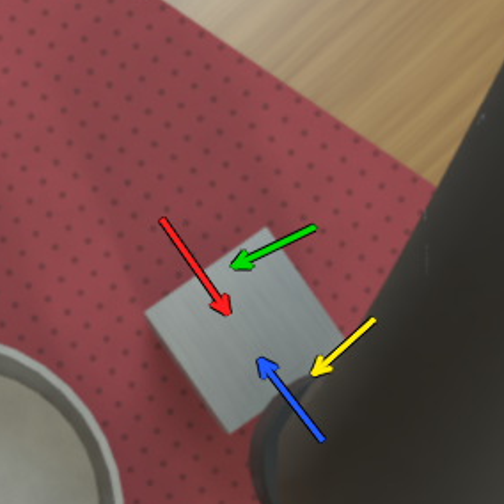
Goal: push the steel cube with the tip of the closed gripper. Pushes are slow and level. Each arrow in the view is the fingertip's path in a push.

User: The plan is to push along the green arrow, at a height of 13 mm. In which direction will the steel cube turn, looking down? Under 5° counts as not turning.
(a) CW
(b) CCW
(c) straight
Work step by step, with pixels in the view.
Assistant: The push goes from (313, 227) to (234, 265).
In the view, it goes mostly left.
The center of mass is at (243, 334).
The push's line passes above the center of mass.
Pushing left, above the center of mass, turns it counterclockwise.
Answer: b
